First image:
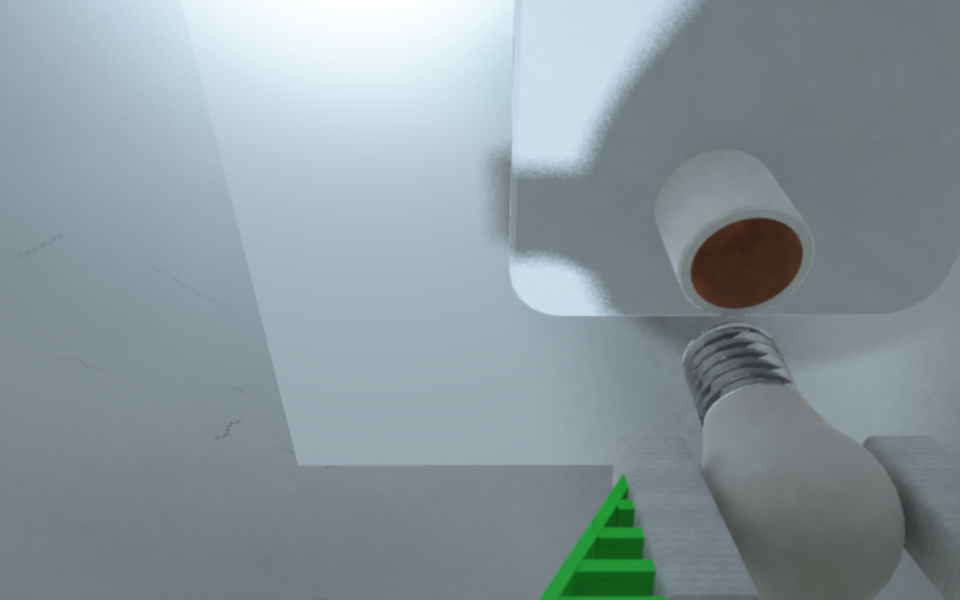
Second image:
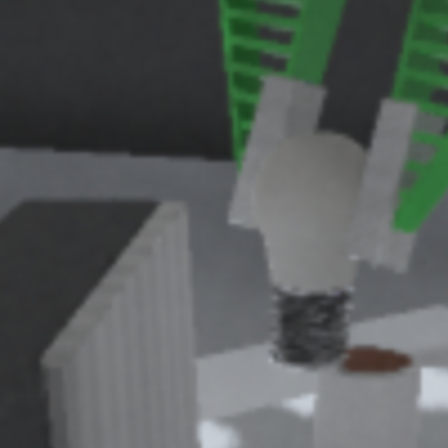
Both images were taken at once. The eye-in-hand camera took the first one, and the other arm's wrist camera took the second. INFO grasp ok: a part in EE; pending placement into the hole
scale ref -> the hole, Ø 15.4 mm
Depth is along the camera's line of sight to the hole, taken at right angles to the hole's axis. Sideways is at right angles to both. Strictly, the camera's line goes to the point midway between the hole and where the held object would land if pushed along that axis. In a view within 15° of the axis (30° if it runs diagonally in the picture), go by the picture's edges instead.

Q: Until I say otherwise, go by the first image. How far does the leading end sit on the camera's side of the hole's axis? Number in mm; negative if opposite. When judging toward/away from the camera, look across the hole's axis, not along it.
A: -12.2
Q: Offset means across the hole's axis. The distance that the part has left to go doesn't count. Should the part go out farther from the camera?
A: No
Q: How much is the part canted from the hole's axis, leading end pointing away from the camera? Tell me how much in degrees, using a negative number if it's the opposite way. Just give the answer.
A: 0
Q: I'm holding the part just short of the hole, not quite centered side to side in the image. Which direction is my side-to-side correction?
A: Rightward.
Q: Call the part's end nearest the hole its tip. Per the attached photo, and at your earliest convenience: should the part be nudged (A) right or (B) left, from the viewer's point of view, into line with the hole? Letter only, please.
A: A
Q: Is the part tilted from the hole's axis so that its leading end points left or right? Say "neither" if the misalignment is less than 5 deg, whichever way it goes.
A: neither
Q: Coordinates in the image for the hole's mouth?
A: (746, 265)
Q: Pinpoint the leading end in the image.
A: (727, 354)
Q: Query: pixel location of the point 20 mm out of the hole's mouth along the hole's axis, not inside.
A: (795, 360)
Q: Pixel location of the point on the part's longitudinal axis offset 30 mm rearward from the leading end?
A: (797, 525)
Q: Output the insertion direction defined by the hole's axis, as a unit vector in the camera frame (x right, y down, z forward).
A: [0.00, -0.61, 0.79]
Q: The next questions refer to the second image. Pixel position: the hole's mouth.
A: (369, 360)
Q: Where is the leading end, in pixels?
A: (308, 359)
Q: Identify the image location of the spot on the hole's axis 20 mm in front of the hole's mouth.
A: (376, 250)
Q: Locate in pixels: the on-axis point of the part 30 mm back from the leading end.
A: (318, 189)
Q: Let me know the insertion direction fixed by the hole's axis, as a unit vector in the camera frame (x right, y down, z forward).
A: [-0.07, 1.00, 0.05]
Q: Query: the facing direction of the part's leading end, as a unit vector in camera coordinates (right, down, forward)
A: [-0.07, 1.00, 0.05]
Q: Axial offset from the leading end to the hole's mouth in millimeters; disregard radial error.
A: 2.7 mm
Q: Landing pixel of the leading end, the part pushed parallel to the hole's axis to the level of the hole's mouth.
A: (307, 374)
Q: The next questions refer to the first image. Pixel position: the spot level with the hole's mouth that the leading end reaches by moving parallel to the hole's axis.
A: (722, 343)
